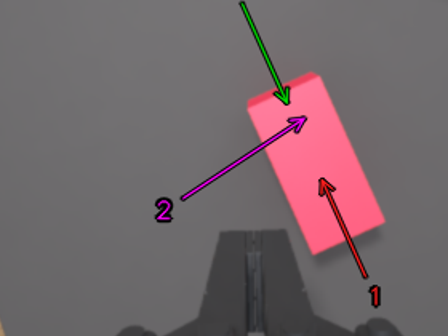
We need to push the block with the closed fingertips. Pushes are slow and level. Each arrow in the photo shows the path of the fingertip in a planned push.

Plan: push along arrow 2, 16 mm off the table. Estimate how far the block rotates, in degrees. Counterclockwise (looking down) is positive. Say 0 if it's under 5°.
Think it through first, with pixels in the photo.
The push goes from (182, 198) to (303, 118).
In the photo, it goes mostly right.
The center of mass is at (312, 157).
The push's line passes above the center of mass.
Pushing right, above the center of mass, turns it clockwise.
Answer: -42
